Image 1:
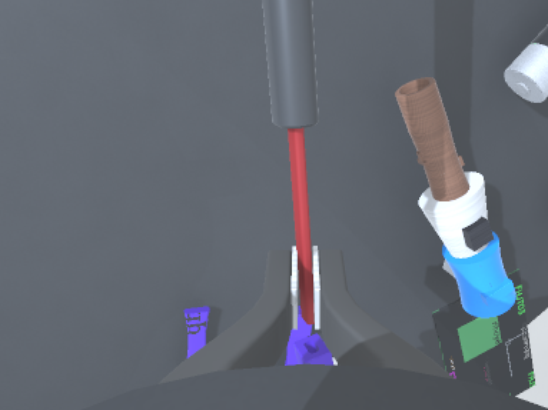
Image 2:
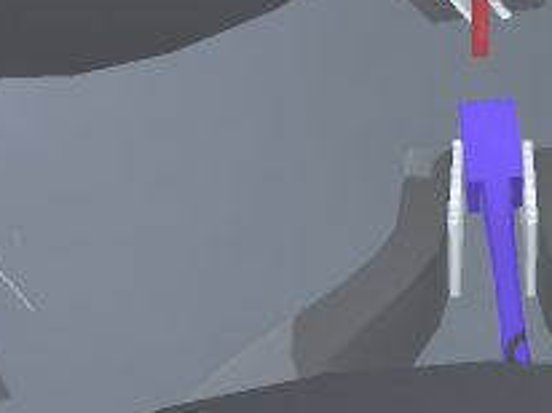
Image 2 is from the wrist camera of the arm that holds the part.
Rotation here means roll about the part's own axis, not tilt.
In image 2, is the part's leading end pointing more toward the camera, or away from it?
Away
